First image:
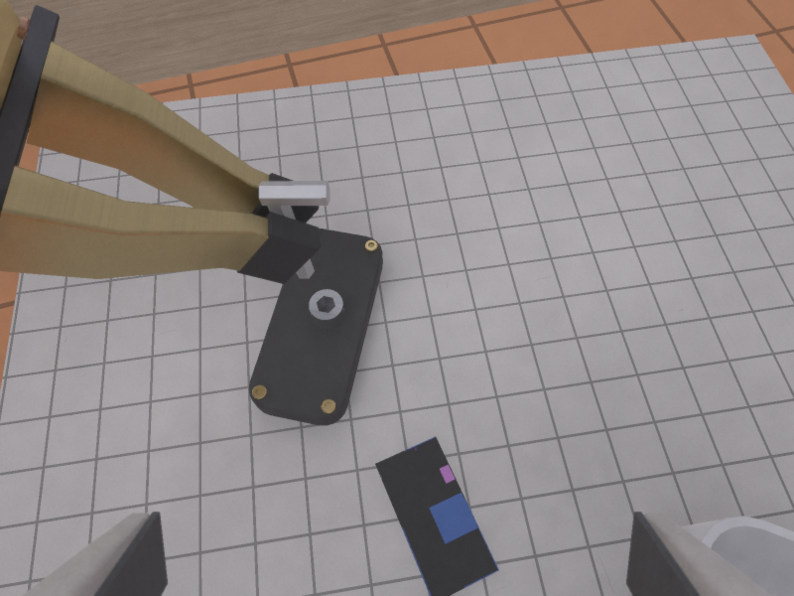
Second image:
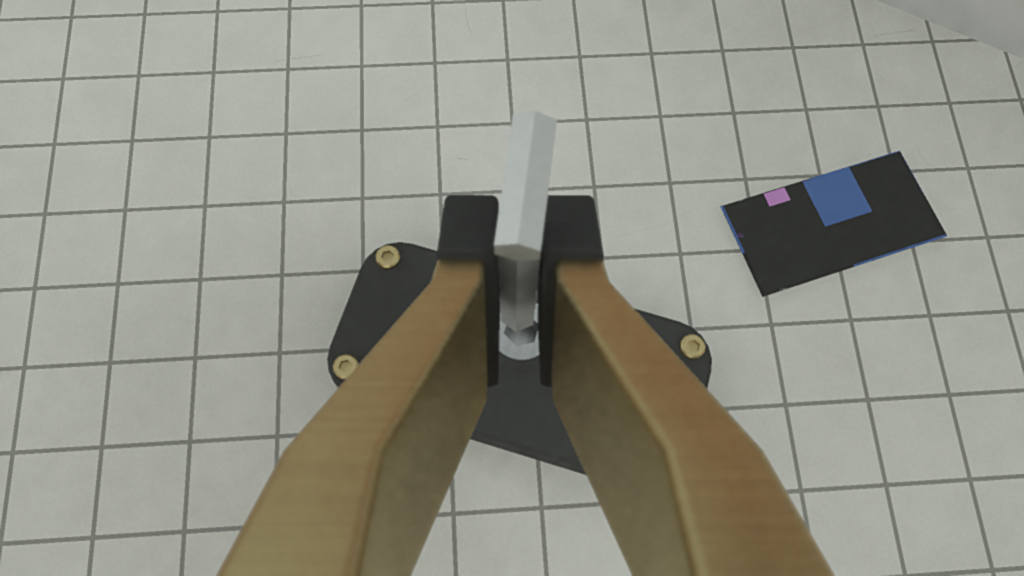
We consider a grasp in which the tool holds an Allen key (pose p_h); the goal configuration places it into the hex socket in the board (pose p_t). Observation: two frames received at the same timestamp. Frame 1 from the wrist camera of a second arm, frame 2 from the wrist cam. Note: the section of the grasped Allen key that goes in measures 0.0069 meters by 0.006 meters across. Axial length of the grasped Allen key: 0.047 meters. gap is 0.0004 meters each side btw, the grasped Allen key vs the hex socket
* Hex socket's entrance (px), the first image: (325, 304)
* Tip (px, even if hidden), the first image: (305, 271)
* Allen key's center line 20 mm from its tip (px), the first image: (292, 240)
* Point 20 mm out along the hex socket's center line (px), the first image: (319, 279)
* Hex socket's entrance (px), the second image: (521, 329)
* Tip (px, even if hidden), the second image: (518, 314)
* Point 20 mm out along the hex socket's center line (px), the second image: (525, 298)
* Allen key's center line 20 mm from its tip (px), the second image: (519, 281)
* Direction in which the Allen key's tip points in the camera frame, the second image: [0.00, 0.29, 0.96]
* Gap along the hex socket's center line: 24.1 mm
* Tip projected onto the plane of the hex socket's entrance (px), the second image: (514, 349)
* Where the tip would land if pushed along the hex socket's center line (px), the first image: (314, 301)
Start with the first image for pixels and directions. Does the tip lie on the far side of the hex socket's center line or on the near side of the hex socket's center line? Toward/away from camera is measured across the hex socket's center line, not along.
Far side
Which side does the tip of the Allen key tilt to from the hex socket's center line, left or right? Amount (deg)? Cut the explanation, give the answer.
3° right
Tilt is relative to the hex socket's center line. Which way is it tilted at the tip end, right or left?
right
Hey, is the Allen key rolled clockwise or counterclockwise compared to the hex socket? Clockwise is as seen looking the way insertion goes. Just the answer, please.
Counterclockwise
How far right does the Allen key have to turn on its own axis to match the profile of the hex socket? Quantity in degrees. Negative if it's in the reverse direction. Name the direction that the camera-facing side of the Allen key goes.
-10
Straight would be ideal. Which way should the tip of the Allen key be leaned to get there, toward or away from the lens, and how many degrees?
Away from the lens, 2°
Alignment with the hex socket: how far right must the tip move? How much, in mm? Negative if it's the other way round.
+4.0
